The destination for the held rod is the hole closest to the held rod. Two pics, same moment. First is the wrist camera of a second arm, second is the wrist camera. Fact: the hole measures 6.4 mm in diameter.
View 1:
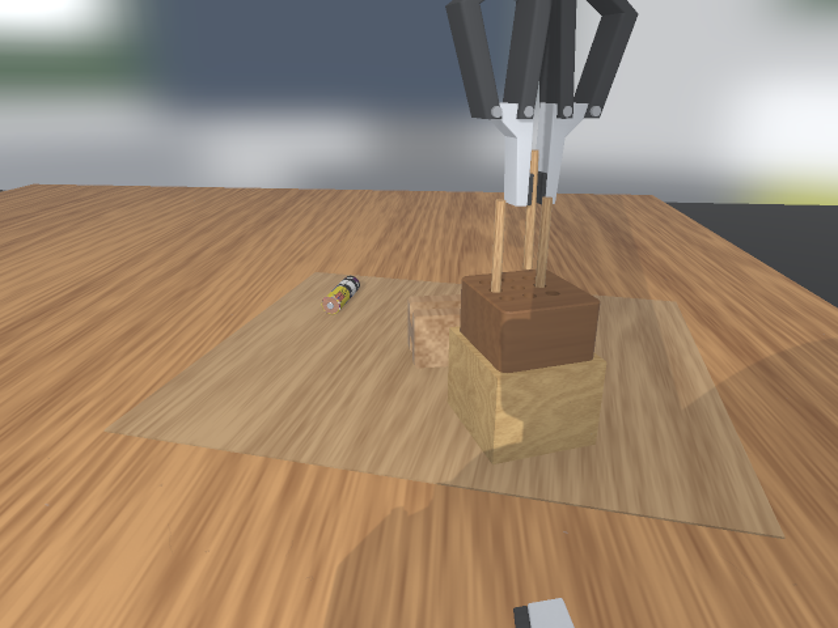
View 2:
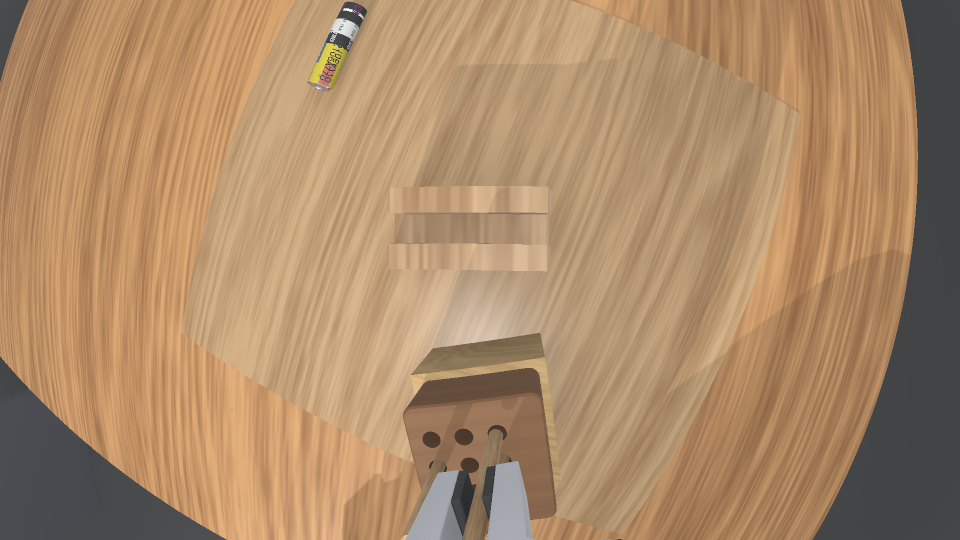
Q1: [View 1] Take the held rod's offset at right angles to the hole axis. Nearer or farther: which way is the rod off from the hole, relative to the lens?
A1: Farther
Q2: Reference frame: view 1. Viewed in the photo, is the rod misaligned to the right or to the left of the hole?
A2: Left
